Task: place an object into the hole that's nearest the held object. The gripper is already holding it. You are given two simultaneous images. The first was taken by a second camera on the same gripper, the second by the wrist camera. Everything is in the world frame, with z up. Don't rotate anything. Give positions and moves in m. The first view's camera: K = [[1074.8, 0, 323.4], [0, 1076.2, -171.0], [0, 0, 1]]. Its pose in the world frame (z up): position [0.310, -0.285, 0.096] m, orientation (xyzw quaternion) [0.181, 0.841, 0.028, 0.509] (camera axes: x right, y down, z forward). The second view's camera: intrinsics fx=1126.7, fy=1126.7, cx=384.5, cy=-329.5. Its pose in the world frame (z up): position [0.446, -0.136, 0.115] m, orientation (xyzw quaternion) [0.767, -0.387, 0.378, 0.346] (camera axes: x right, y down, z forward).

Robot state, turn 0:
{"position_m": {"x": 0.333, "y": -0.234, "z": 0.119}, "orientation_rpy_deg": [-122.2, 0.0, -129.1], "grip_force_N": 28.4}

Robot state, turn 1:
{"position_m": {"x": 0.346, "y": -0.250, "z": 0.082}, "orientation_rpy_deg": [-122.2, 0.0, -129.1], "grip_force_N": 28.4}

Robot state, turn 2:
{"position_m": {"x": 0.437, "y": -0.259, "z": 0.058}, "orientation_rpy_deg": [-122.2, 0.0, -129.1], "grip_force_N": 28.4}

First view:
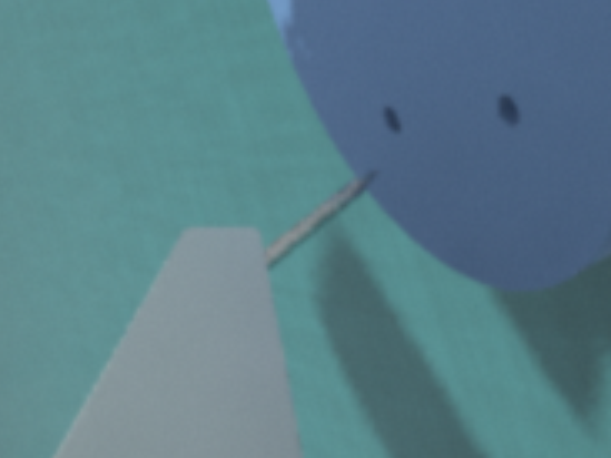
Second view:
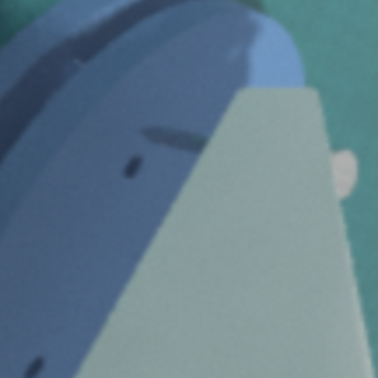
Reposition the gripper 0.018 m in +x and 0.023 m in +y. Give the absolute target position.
{"x": 0.455, "y": -0.236, "z": 0.058}

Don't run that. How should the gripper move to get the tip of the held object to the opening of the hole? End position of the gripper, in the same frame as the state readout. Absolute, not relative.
{"x": 0.432, "y": -0.264, "z": 0.056}
